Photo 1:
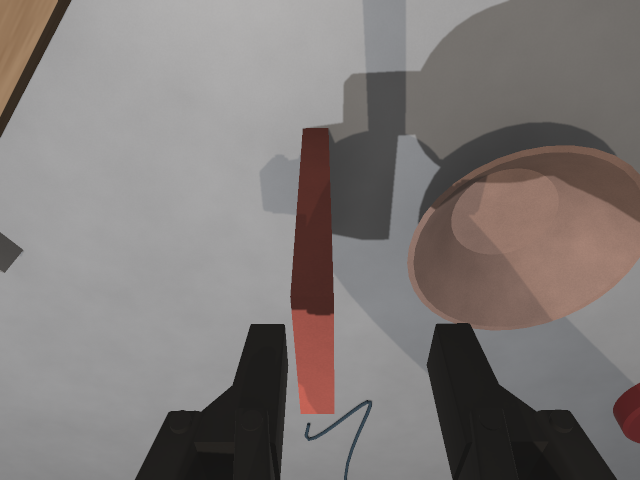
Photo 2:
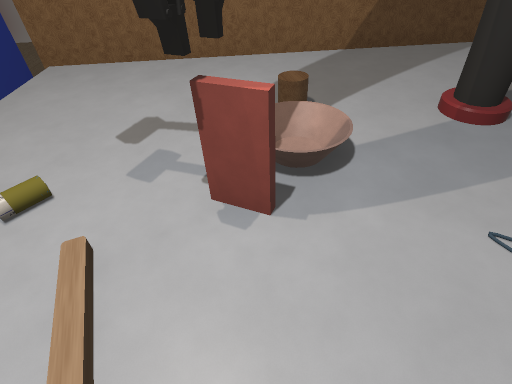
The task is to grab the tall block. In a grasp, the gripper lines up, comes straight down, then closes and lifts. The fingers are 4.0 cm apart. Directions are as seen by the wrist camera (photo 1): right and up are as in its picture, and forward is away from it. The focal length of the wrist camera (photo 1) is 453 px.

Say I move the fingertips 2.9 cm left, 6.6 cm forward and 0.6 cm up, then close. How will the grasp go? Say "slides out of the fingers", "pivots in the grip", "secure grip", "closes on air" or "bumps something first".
bumps something first
